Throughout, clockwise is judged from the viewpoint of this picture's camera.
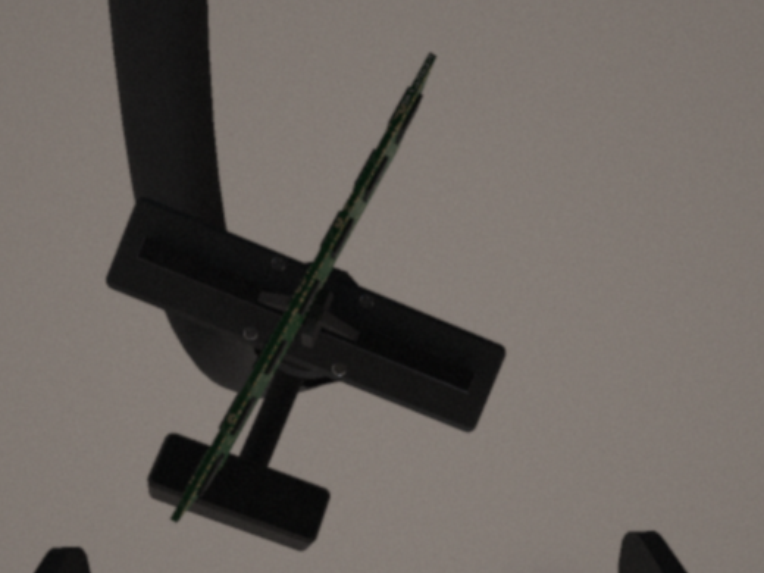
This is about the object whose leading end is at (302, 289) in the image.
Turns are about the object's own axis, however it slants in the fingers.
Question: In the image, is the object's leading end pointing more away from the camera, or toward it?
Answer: Toward
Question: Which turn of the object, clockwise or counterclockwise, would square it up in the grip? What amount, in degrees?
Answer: Counterclockwise, 7°
